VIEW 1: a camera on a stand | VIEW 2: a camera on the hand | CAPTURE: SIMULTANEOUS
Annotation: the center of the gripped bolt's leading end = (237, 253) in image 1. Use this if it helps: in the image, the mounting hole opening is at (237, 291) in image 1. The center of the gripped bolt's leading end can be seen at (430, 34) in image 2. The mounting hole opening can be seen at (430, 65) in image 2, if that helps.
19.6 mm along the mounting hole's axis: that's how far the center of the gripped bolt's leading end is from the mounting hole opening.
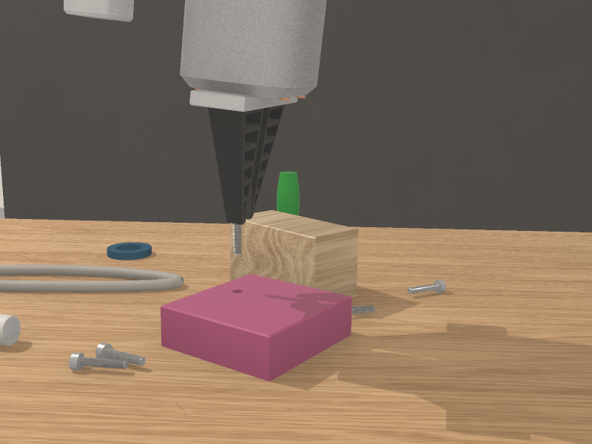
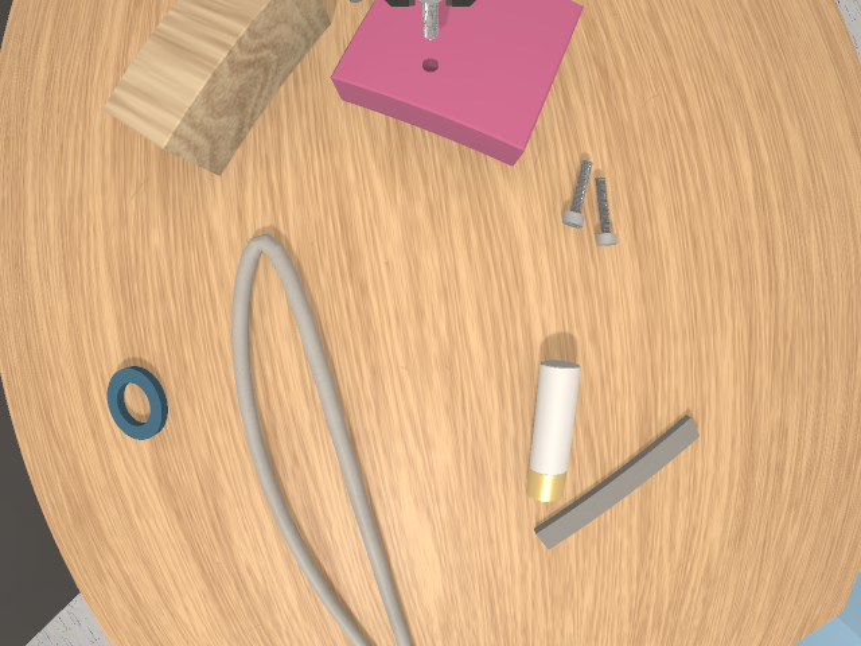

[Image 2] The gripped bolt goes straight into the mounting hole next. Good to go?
Yes. It's lined up and straight, so guide it straight in.
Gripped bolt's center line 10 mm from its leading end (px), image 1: (237, 234)
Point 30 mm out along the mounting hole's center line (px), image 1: (237, 233)
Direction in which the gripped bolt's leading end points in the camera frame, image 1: [-0.01, 0.98, 0.20]
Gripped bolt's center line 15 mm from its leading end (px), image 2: (430, 4)
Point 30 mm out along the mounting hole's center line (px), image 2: (430, 14)
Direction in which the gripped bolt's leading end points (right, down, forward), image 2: [0.00, -0.10, 1.00]
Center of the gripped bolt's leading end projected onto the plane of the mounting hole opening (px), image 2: (430, 65)
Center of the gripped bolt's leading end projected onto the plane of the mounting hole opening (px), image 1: (237, 291)
